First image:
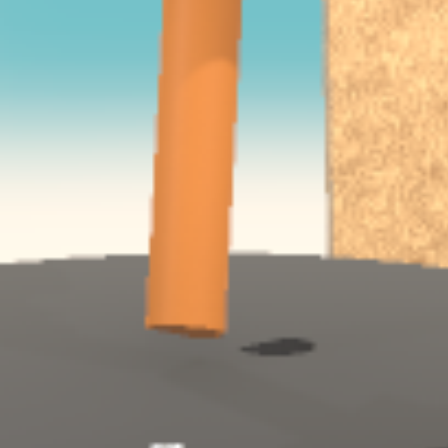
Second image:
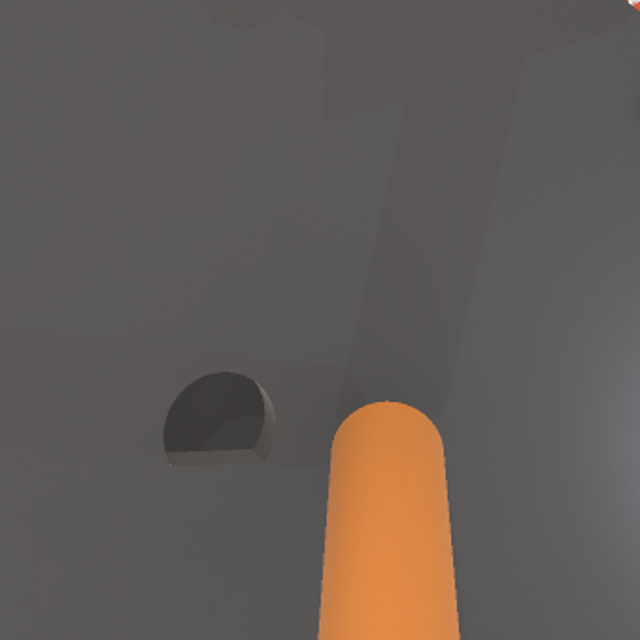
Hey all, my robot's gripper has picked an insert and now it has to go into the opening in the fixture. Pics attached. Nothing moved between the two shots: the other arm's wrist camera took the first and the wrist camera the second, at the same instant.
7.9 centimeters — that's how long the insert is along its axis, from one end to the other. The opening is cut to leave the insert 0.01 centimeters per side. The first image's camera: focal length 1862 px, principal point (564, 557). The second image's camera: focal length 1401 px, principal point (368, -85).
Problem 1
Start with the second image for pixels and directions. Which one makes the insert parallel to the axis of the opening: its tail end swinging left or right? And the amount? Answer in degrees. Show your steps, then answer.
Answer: Tip at (387, 454)
20 mm back along its center line: (388, 566)
If it were straight, that would be at (458, 519)
The difference has a component of 65.0 px left
At about 10.32 px/mm, that's 65.0 / 10.32 = 6.3 mm
Its tail end leans asin(6.3 / 20) = 18° that way, so its tip points right
Answer: right, 18°
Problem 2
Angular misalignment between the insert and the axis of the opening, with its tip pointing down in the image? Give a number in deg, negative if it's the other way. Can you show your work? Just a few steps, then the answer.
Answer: Tip at (387, 454)
20 mm back along its center line: (388, 566)
If it were straight, that would be at (458, 519)
The difference has a component of 44.3 px down in the image
At about 11.24 px/mm, that's 44.3 / 11.24 = 3.9 mm
Its tail end leans asin(3.9 / 20) = 11° that way, so its tip points up in the image
Answer: -11
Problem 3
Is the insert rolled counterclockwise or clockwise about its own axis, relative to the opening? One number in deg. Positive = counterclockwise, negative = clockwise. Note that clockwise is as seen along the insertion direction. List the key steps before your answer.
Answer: Across its tip, its midline runs from (331, 455) to (443, 454)
Matched to the opening, that would run from (331, 449) to (443, 459)
So it's rolled about 6° counterclockwise
Answer: 6
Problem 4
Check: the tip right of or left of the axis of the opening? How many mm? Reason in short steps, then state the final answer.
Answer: Tip at (387, 454), opening at (220, 430)
Gap along the axis ≈ 4.9 mm
Pushed straight in, it lands at (372, 441)
Its miss has a component of 153.2 px right
Scale that way ≈ 9.08 px/mm
Offset = 153.2 / 9.08 = 16.9 mm
Answer: right, 16.9 mm
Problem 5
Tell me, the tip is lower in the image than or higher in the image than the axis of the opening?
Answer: lower
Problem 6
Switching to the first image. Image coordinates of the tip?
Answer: (185, 331)
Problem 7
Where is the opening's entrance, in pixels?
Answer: (278, 346)
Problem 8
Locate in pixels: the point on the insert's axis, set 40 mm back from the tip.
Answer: (199, 69)
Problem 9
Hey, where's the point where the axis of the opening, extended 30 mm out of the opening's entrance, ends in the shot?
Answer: (271, 153)
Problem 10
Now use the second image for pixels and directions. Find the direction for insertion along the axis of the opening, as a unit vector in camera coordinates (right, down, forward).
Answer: [-0.31, 0.07, 0.95]
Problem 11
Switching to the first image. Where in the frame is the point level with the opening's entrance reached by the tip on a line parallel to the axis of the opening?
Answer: (186, 363)
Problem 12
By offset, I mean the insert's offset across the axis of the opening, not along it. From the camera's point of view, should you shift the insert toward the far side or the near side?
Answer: The far side
